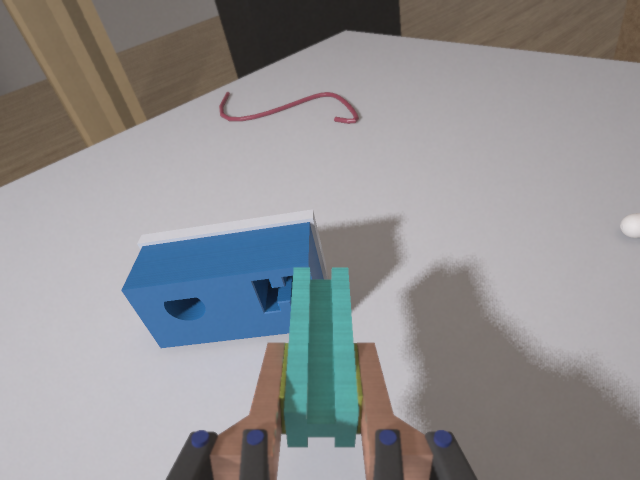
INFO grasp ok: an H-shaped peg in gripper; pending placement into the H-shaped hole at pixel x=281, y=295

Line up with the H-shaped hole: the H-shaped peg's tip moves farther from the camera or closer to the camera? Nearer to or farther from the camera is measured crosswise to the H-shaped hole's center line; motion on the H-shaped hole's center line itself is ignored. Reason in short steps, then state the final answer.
Tip at (320, 286), H-shaped hole at (281, 295)
Gap along the axis ≈ 25.6 mm
Pushed straight in, it lands at (320, 248)
Its miss has a component of 48.0 px closer to the camera
Scale that way ≈ 1.41 px/mm
Offset = 48.0 / 1.41 = 34.0 mm
Final answer: farther
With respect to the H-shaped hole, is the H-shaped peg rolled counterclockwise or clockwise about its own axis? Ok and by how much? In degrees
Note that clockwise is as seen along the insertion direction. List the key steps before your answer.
Across its tip, its midline runs from (294, 286) to (347, 286)
Matched to the H-shaped hole, that would run from (295, 290) to (346, 283)
So it's rolled about 10° clockwise
Final answer: clockwise, 10°
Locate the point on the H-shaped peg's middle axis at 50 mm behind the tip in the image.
(321, 389)
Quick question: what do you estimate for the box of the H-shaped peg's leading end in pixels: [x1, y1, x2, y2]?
[293, 267, 348, 304]
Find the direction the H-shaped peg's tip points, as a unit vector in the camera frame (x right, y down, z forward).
[0.00, -0.64, 0.77]
